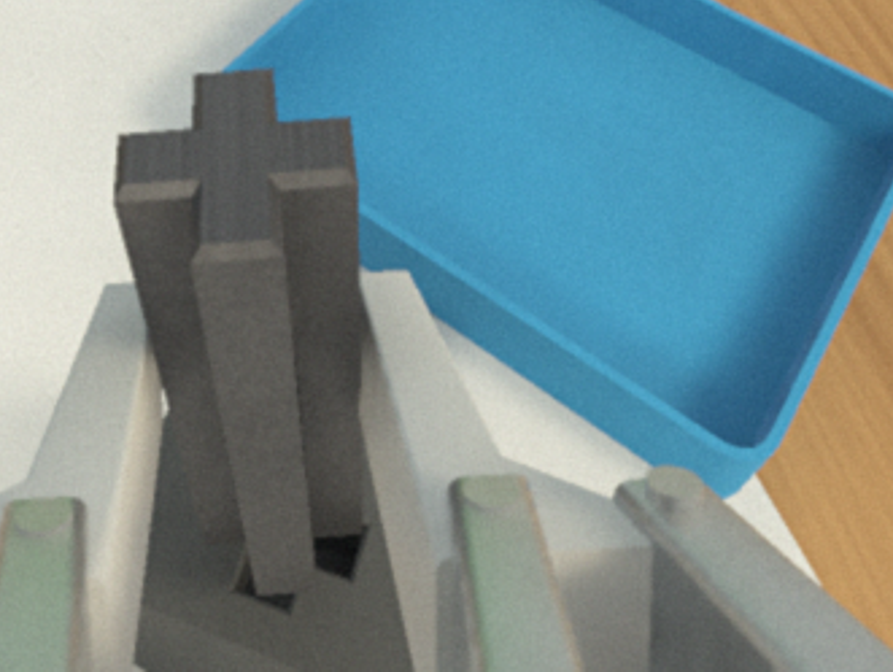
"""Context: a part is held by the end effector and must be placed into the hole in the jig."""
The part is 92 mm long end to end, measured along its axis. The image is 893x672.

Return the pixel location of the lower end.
(283, 513)

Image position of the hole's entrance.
(287, 523)

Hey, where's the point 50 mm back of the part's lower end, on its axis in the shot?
(261, 356)

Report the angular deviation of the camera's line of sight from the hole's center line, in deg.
19 degrees

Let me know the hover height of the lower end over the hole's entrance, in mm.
8.9 mm

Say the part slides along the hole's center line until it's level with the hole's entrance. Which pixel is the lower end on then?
(280, 533)

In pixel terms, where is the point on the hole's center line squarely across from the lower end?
(290, 503)

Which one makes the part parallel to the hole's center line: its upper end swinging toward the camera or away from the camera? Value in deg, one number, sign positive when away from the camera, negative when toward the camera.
-1

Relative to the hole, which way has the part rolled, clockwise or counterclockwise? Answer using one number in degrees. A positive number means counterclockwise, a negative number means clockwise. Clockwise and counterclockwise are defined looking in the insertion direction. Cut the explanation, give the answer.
23

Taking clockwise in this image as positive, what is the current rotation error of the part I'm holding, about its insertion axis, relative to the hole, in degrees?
-23°

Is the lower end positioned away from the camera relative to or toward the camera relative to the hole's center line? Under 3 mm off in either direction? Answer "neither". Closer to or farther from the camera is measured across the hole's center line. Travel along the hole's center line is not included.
neither

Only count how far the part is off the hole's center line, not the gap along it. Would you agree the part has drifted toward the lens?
Yes

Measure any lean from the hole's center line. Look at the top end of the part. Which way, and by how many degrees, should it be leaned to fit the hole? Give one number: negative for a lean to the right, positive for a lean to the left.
-6°

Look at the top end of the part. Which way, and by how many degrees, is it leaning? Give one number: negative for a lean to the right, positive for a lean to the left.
+6°
